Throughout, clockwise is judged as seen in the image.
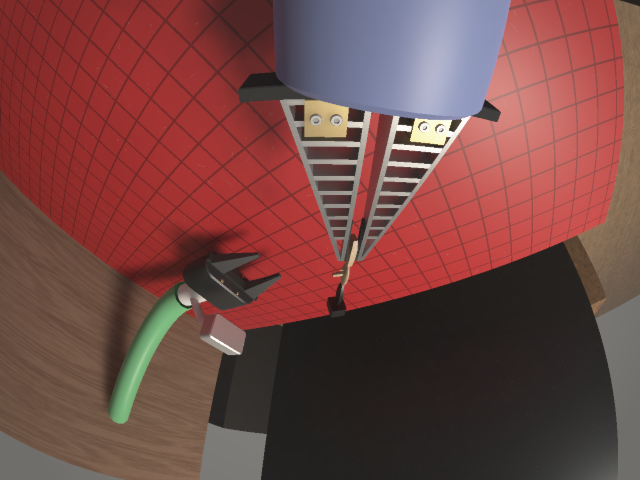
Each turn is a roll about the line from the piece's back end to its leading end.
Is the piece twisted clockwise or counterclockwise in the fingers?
Counterclockwise
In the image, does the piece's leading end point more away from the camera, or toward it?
Away
